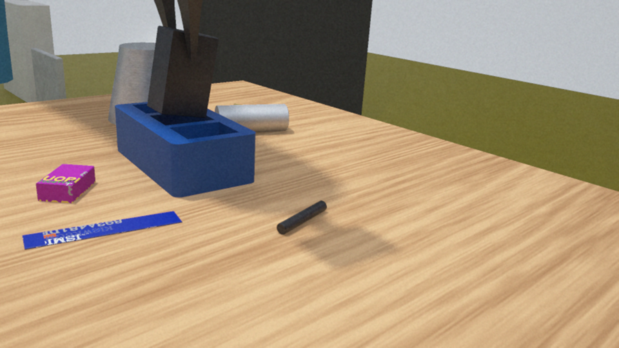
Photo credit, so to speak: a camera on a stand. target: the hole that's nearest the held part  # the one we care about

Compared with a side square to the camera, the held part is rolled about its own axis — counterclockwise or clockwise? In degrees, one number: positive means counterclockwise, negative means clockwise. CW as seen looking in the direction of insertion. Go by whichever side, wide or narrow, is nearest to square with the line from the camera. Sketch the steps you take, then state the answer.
Across its lower end, its midline runs from (155, 110) to (197, 114)
Square to the camera, that would run from (153, 108) to (199, 116)
So it's rolled about 26° counterclockwise
Final answer: 26

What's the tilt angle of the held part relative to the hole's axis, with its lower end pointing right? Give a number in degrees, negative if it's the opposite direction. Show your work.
Lower end at (176, 112)
50 mm back along its center line: (185, 51)
If it were straight, that would be at (175, 51)
The difference has a component of 10.5 px right
At about 1.28 px/mm, that's 10.5 / 1.28 = 8.2 mm
Its rear end leans asin(8.2 / 50) = 9° that way, so its lower end points left
Final answer: -9

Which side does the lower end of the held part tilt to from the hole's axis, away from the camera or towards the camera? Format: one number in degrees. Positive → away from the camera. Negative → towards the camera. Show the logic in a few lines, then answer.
If it were straight, the held part would be seen about 76° from end-on
It's seen about 80° from end-on
Its rear end leans 80 - 76 = 4° away from the camera, so its lower end points towards the camera
Final answer: -4
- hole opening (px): (182, 117)
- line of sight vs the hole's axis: 75 deg
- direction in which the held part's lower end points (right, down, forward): [-0.20, 0.95, 0.23]
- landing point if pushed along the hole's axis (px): (176, 118)
